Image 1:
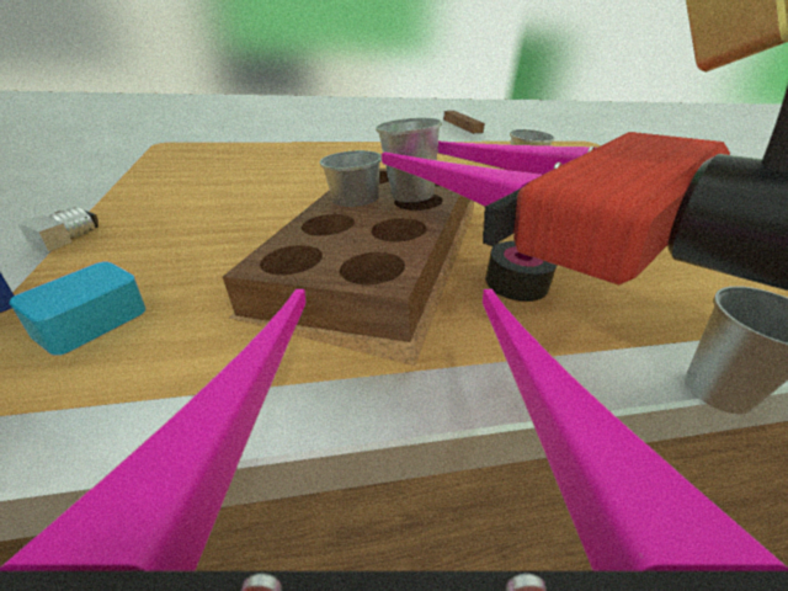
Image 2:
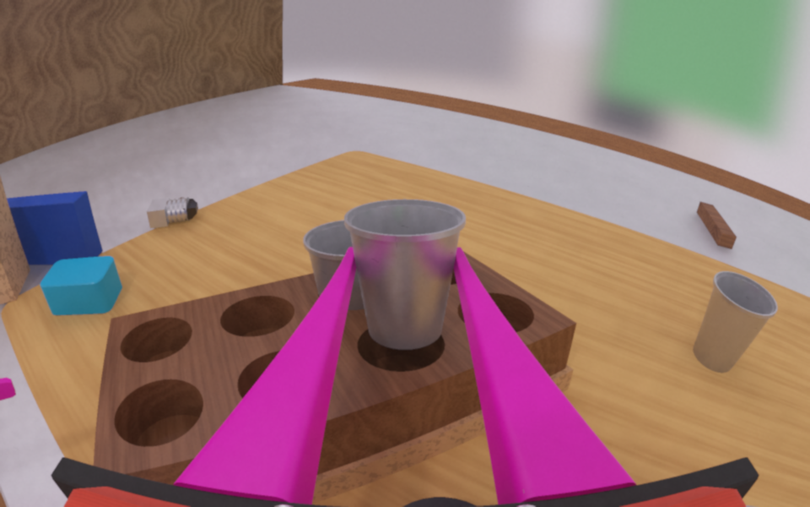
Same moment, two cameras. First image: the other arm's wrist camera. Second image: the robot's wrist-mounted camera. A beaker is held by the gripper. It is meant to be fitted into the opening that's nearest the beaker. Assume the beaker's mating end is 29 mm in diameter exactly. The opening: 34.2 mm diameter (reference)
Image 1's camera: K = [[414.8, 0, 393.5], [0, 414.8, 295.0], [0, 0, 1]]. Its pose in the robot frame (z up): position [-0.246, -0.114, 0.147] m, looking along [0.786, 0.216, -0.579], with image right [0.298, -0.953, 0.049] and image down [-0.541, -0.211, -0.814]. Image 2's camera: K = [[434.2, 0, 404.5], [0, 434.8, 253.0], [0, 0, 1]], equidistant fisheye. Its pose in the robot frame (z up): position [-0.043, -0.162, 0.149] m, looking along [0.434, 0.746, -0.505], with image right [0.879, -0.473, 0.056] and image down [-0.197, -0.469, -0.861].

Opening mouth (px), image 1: [418, 201]
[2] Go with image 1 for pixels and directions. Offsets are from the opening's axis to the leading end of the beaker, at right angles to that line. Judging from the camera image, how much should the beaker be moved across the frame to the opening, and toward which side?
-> 3 mm toward the right
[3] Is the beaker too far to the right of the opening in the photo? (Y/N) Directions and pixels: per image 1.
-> N
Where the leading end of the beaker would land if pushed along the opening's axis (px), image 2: [405, 334]
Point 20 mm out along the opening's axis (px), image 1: [417, 172]
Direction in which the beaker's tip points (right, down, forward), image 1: [0.09, 0.84, 0.53]
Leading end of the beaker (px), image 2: [405, 328]
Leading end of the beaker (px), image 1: [413, 194]
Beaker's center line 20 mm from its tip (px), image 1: [411, 166]
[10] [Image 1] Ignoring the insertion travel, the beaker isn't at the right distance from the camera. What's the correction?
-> Bring it closer to the camera.
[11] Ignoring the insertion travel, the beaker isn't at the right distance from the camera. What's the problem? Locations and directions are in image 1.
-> It's too far from the camera.
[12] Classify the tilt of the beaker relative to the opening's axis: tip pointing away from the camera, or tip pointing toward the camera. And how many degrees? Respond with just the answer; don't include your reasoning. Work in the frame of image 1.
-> Toward, 1 degree
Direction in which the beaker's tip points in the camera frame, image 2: [0.00, 0.92, 0.38]
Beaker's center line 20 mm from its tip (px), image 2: [405, 283]
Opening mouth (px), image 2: [401, 343]
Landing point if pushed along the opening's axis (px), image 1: [413, 198]
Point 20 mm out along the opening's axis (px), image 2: [400, 299]
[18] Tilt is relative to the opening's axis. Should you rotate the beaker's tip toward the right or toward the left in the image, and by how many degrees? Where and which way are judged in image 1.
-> Toward the left, 2°
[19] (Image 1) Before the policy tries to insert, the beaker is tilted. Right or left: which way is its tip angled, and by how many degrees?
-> Right, 2 degrees
